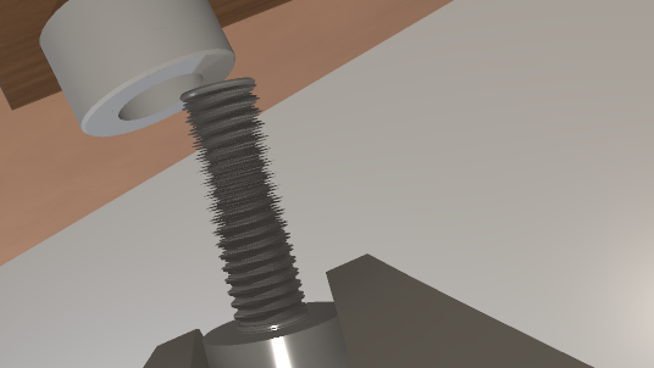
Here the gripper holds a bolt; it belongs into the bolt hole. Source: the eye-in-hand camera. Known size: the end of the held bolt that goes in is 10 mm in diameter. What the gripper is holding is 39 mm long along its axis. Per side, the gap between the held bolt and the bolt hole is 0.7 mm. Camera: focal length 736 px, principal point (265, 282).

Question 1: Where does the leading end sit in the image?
(216, 87)
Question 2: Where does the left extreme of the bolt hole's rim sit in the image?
(119, 118)
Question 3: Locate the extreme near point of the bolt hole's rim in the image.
(153, 85)
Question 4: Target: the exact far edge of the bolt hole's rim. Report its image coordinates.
(168, 108)
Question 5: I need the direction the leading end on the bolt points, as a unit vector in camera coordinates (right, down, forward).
[-0.23, -0.96, -0.15]
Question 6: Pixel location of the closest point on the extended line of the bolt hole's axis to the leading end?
(165, 107)
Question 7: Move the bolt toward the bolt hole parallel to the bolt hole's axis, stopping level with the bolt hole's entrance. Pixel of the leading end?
(212, 77)
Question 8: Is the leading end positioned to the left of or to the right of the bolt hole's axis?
Right
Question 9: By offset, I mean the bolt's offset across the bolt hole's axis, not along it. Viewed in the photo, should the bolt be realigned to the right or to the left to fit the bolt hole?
Left
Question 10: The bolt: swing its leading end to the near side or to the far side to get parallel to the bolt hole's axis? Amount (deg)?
Far side, 8°
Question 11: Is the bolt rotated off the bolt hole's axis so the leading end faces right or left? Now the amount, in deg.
Right, 13°
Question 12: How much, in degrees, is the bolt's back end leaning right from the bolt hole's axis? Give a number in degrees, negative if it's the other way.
-13
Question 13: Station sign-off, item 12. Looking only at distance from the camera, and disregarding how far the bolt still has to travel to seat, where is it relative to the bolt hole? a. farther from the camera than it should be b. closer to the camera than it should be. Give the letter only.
a
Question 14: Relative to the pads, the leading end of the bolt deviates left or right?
Right
